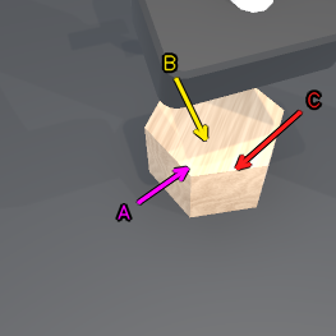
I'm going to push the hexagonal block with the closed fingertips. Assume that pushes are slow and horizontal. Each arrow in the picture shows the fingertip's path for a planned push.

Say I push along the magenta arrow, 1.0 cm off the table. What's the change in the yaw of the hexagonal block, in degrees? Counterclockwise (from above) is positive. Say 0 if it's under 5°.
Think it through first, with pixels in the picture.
The push goes from [139, 202] to [186, 169].
In the picture, it goes mostly right.
The center of mass is at [213, 142]. Projected to the push's height, it's at [212, 153].
The push's line passes through the center of mass.
Pushing right, through the center of mass, slides it with almost no turn.
Answer: 0
